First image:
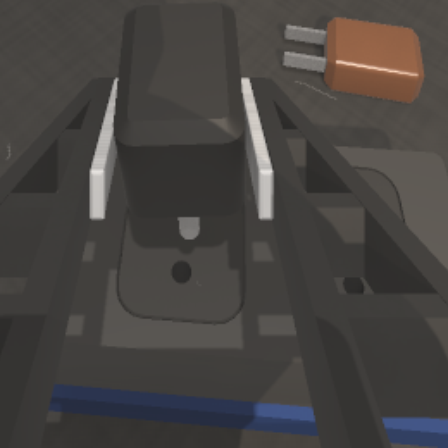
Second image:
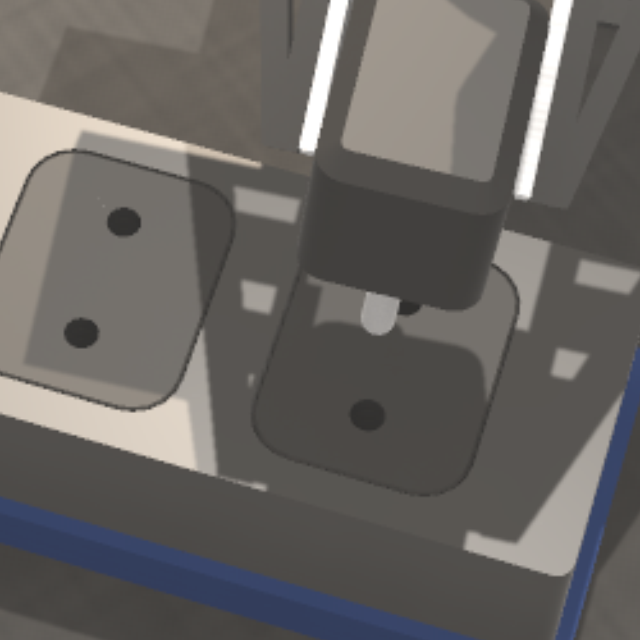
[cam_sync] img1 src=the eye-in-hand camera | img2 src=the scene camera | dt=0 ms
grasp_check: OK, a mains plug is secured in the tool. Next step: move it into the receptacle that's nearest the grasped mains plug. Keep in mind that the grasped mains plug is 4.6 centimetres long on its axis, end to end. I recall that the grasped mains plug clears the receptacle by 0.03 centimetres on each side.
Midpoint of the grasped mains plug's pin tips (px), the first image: [189, 186]
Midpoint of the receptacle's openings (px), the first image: [184, 229]
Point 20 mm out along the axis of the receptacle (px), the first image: [184, 186]
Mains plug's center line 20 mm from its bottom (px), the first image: [185, 135]
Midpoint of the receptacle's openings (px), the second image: [386, 357]
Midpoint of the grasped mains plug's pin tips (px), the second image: [391, 261]
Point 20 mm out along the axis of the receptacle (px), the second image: [396, 283]
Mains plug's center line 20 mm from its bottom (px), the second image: [410, 183]
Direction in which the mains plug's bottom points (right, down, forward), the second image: [-0.02, 0.51, 0.86]
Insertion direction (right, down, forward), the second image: [0.03, 0.53, 0.85]
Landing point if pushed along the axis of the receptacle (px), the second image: [380, 346]
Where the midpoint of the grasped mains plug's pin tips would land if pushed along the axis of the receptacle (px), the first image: [188, 235]
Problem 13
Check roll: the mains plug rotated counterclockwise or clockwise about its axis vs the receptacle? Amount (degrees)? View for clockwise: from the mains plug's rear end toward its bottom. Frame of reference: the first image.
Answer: 4 degrees counterclockwise
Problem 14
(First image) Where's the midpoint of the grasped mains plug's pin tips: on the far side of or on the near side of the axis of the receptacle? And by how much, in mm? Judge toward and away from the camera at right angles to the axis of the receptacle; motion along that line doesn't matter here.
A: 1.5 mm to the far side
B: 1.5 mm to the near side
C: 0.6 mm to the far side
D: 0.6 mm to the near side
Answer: B
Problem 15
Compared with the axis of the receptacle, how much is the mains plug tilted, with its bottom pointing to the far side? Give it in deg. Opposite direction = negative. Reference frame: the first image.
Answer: -1
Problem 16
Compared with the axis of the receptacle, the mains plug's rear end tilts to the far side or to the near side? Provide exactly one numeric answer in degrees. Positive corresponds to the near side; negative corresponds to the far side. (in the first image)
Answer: -1
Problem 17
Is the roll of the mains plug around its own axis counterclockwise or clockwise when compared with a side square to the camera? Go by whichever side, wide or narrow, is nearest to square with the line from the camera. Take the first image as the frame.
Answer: Clockwise
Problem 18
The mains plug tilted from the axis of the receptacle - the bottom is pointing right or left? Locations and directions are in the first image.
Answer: Right
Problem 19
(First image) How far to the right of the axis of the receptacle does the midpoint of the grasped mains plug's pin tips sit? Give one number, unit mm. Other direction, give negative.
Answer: 1.2
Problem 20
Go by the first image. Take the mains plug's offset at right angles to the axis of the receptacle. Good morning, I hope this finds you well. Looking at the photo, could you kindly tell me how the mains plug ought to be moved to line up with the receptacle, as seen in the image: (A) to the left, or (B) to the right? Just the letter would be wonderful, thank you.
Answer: A
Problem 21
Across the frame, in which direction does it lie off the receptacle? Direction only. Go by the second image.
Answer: left
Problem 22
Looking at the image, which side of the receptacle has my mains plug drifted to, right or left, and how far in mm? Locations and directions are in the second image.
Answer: Left, 1.1 mm
